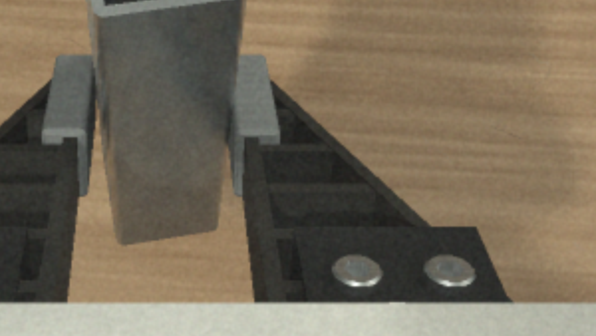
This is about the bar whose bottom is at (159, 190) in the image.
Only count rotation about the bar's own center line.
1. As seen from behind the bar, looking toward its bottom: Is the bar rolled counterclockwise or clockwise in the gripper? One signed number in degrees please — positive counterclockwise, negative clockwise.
10
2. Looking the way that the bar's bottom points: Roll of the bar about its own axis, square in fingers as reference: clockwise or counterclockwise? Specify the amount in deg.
counterclockwise, 10 degrees
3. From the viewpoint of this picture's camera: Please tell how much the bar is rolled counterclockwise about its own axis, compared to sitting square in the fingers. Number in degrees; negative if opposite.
10
